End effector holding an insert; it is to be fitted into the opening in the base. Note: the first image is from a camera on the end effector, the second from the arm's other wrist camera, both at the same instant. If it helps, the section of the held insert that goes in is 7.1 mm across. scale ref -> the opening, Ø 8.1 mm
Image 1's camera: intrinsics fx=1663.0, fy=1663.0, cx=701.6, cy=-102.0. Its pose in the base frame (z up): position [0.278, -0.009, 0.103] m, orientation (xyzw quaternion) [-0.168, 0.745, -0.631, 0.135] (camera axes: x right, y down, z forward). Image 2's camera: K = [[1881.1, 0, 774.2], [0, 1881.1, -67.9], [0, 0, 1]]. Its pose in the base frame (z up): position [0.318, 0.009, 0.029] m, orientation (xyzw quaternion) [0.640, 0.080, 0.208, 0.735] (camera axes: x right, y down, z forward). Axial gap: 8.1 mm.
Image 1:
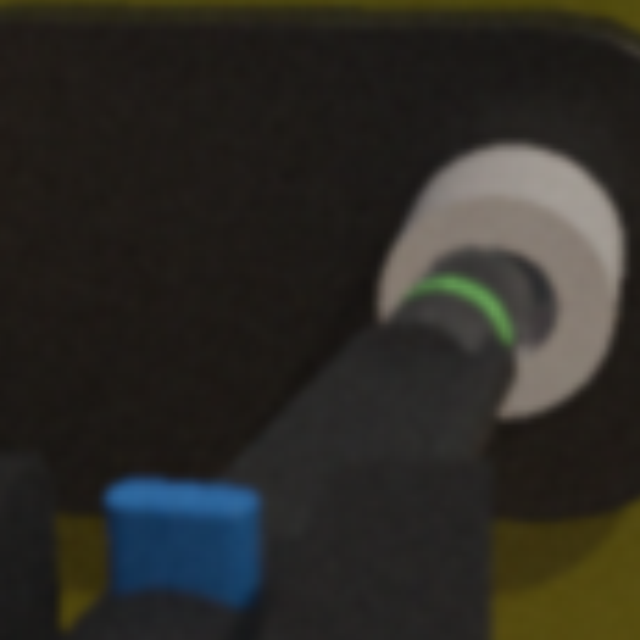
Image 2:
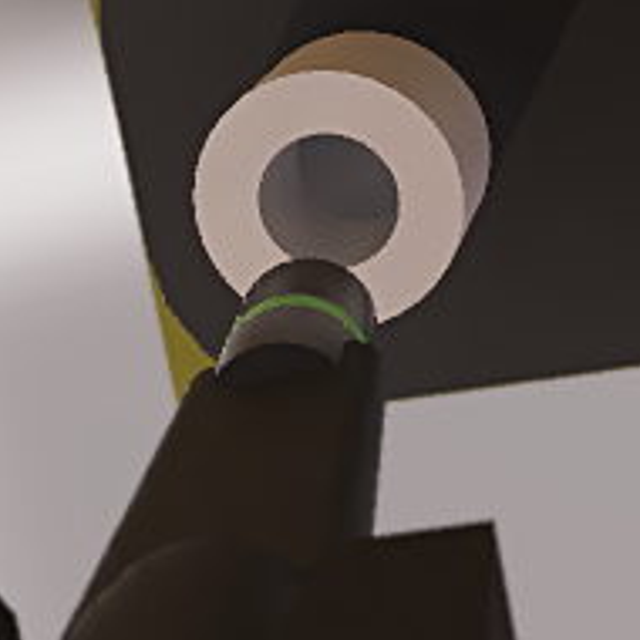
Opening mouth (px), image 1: (496, 307)
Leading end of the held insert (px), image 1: (477, 300)
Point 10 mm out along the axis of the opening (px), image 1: (475, 375)
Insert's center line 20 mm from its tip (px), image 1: (367, 455)
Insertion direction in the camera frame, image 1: [0.00, -0.17, 0.99]
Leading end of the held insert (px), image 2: (308, 319)
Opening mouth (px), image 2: (328, 202)
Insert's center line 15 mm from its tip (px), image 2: (272, 442)
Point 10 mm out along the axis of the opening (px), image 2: (283, 262)
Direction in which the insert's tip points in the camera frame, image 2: [-0.13, -0.17, 0.98]
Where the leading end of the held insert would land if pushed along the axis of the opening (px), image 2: (343, 267)
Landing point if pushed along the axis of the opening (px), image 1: (494, 250)
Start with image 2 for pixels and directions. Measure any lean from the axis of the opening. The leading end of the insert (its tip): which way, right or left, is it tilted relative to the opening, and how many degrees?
Left, 8°
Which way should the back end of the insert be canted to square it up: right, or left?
It should be canted left.
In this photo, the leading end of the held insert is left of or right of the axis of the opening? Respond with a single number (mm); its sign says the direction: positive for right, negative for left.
1
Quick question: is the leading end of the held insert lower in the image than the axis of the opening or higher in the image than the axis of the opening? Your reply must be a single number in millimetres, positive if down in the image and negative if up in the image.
4
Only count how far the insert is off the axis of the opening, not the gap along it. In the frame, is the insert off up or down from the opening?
down
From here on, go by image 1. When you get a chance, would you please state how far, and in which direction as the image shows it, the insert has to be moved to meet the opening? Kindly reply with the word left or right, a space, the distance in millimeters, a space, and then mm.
right 1 mm
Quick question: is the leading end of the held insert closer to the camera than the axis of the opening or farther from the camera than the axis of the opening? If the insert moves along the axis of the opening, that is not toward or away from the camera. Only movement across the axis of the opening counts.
Closer
